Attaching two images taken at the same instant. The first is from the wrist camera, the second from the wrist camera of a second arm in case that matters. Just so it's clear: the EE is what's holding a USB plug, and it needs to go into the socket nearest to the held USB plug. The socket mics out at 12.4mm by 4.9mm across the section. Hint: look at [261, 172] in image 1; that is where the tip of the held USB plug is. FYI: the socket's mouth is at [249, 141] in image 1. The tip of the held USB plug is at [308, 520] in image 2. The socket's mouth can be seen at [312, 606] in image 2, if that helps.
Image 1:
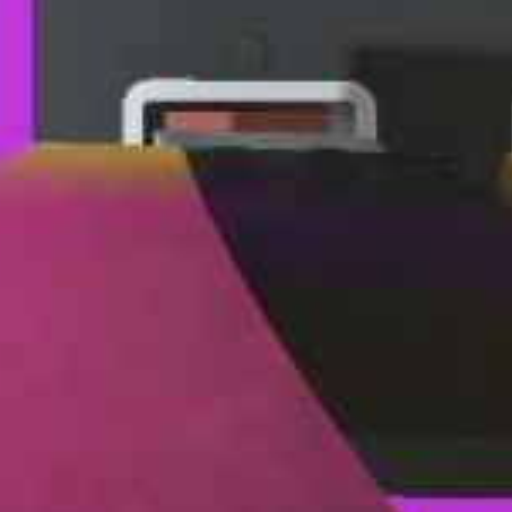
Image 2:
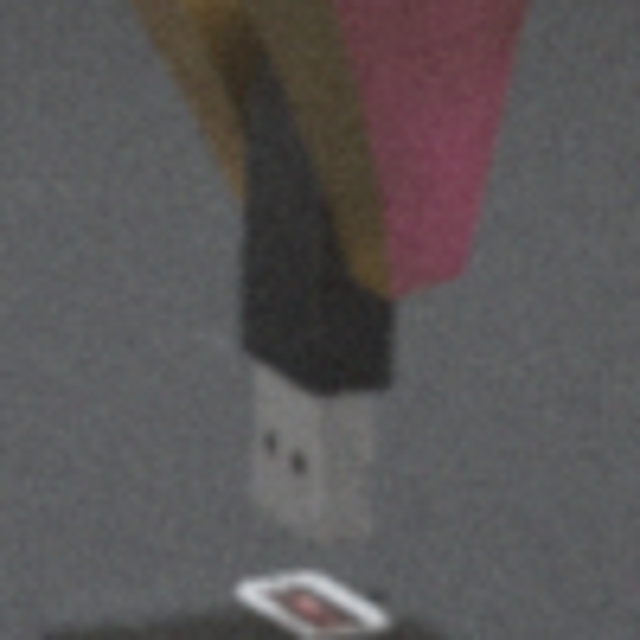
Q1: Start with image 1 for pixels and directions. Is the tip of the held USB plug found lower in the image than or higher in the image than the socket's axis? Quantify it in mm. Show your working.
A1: Leading end at [261, 172], socket at [249, 141]
Gap along the axis ≈ 7.0 mm
Pushed straight in, it lands at [249, 145]
Its miss has a component of 3.4 px toward the bottom of the picture
Scale that way ≈ 17.08 px/mm
Offset = 3.4 / 17.08 = 0.2 mm
So: Lower, 0.2 mm
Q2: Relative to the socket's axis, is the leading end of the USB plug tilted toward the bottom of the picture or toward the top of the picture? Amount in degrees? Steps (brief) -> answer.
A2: Leading end at [261, 172]
30 mm back along its center line: [379, 313]
If it were straight, that would be at [339, 343]
The difference has a component of 30.4 px toward the top of the picture
At about 24.63 px/mm, that's 30.4 / 24.63 = 1.2 mm
Its rear end leans asin(1.2 / 30) = 2° that way, so its leading end points toward the bottom of the picture
So: Down, 2 degrees
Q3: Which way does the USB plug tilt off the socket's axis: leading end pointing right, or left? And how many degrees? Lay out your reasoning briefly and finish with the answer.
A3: Leading end at [261, 172]
30 mm back along its center line: [379, 313]
If it were straight, that would be at [339, 343]
The difference has a component of 39.5 px right
At about 24.93 px/mm, that's 39.5 / 24.93 = 1.6 mm
Its rear end leans asin(1.6 / 30) = 3° that way, so its leading end points left
So: Left, 3 degrees
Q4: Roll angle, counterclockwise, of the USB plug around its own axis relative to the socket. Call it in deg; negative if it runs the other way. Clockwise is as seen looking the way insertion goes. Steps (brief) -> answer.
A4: Across its leading end, its midline runs from [152, 169] to [370, 175]
Matched to the socket, that would run from [152, 173] to [370, 172]
So it's rolled about 2° clockwise
So: -2
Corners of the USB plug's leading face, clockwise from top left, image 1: [153, 128], [371, 134], [369, 216], [151, 211]
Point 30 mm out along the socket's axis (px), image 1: [317, 289]
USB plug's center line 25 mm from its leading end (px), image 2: [320, 200]
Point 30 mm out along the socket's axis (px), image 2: [303, 223]
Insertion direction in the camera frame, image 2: [0.00, 0.94, 0.34]
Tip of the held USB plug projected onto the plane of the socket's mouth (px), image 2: [310, 607]
